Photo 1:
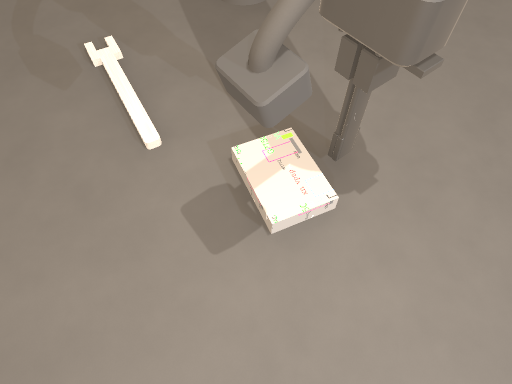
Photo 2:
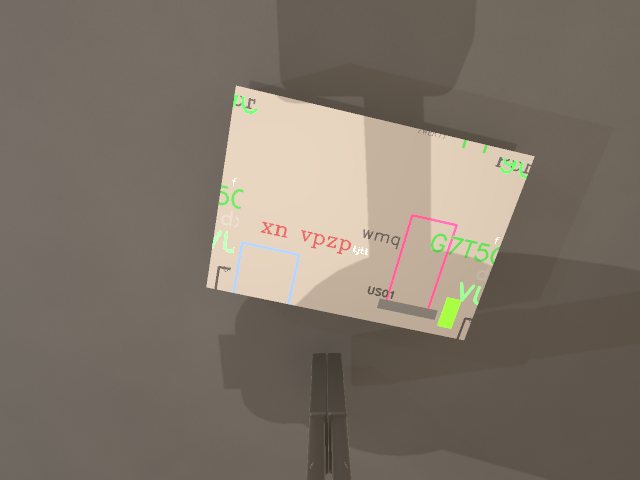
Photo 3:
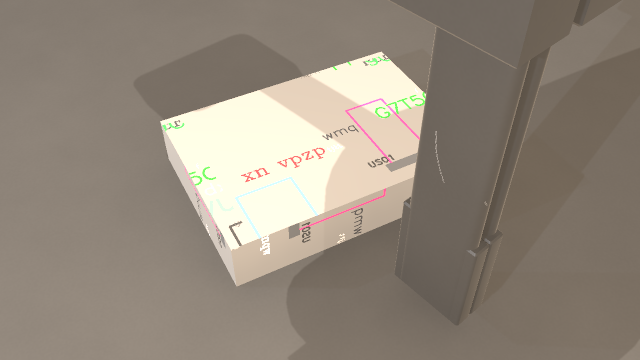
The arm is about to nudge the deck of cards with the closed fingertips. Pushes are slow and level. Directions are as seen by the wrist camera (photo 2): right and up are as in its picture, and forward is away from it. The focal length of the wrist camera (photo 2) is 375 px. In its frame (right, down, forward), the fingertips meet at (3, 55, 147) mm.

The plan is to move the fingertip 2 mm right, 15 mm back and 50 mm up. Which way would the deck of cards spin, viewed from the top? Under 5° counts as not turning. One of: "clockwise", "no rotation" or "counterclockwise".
clockwise
